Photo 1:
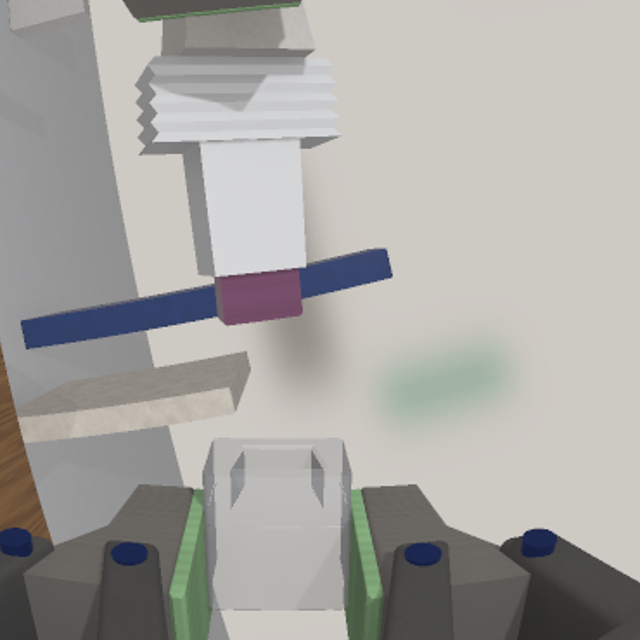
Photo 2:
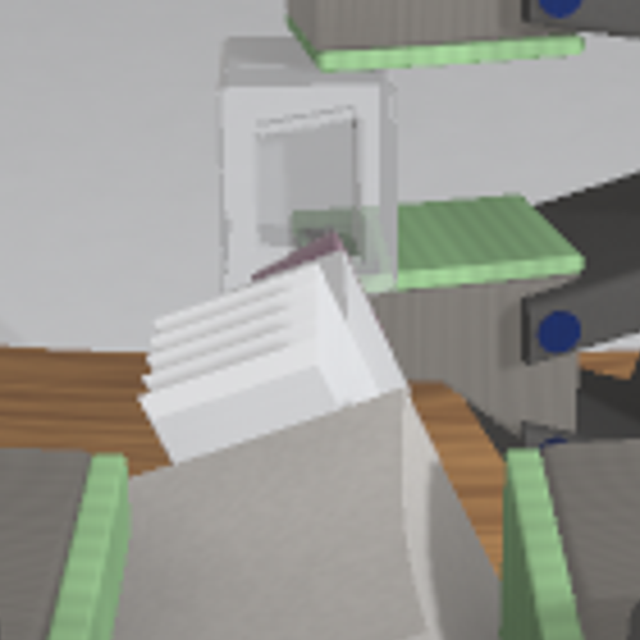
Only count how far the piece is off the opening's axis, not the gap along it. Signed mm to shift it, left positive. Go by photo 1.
-3.1 mm

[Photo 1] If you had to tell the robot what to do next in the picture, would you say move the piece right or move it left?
I'd say move it right.

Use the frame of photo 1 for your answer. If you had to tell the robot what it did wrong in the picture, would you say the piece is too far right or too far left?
I'd say it's too far left.

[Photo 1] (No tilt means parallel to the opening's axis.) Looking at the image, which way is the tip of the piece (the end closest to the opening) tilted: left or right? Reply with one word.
right

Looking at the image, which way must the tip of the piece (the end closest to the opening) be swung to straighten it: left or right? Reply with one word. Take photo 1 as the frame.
left

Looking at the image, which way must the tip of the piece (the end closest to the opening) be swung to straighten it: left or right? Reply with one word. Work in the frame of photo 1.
left

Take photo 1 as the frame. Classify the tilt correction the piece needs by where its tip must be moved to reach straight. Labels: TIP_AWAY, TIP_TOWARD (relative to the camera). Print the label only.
TIP_AWAY

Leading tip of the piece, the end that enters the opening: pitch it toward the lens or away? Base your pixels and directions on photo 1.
Away
